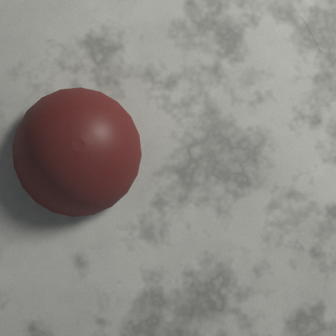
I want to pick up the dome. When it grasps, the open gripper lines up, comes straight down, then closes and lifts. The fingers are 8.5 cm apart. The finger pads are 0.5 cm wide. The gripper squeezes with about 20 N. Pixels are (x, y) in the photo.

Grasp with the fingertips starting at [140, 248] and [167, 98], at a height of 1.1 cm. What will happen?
The fingers miss it, and close on air.
